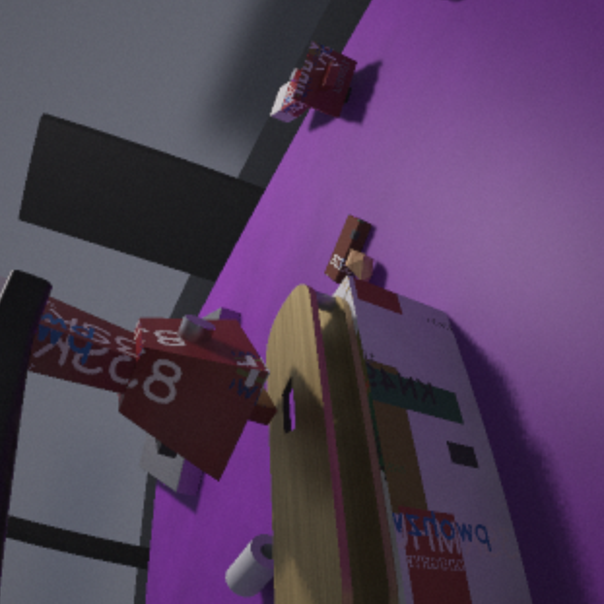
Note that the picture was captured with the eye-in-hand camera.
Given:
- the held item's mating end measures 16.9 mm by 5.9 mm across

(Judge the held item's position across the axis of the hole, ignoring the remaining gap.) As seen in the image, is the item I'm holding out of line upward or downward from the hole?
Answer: downward

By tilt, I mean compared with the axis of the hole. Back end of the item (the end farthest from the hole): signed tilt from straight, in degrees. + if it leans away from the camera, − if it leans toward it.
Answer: -2°

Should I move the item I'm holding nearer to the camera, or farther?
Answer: I should move it nearer.

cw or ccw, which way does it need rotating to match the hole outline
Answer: cw

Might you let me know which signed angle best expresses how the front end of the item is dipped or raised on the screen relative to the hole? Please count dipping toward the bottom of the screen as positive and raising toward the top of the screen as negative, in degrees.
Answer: +2°
